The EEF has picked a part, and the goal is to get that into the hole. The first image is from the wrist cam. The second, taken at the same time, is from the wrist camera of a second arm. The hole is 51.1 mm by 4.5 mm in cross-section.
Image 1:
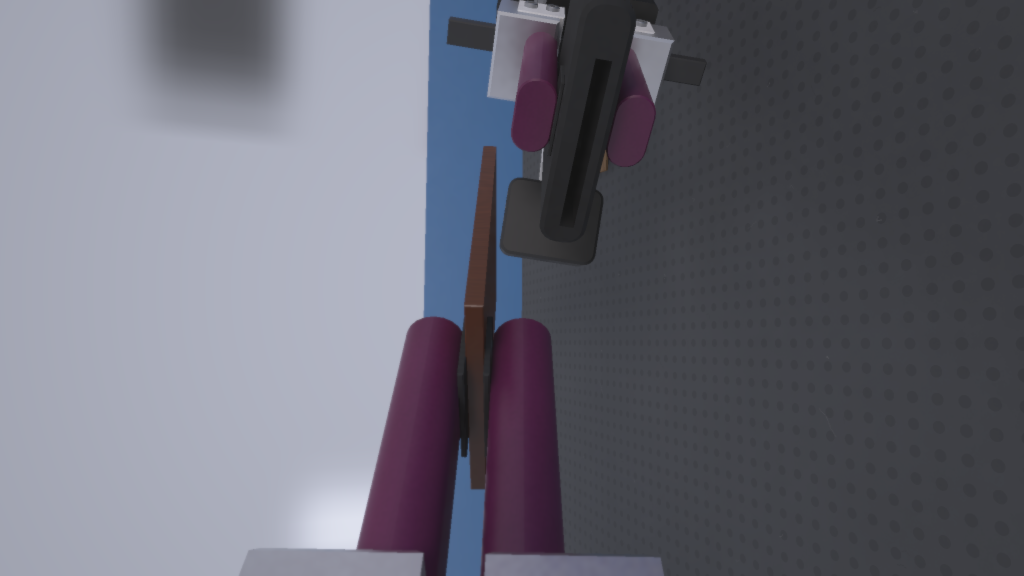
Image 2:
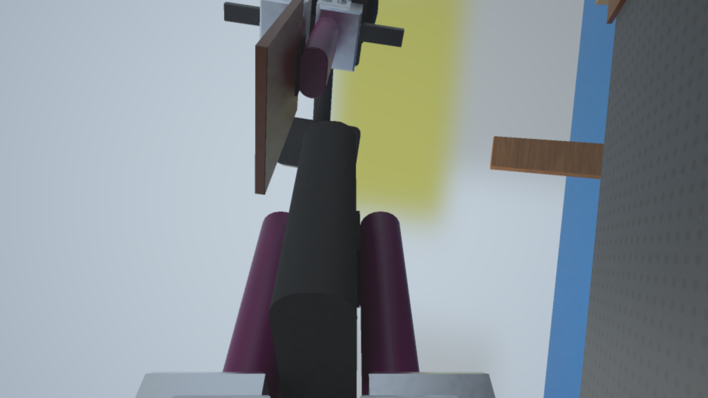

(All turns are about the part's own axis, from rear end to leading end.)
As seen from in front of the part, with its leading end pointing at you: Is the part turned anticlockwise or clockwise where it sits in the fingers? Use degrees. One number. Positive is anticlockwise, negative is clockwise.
0.0
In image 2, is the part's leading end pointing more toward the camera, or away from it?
Toward
